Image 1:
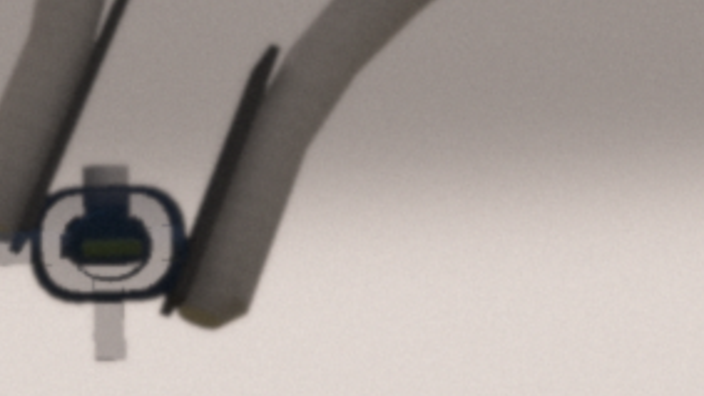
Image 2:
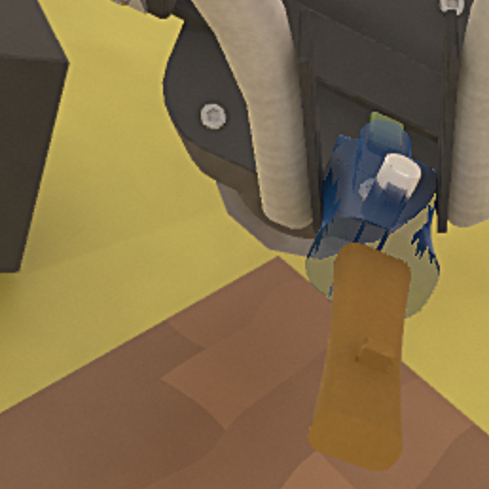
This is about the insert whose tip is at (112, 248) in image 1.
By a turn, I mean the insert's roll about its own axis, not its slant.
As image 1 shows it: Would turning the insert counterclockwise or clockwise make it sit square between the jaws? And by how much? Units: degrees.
24.7° clockwise

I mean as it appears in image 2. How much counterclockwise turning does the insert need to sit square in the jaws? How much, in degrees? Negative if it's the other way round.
24.7

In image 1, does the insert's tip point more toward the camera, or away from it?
Toward

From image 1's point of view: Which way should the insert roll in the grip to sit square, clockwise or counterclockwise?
Clockwise

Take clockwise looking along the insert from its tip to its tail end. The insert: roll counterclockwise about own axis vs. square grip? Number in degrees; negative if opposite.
24.7
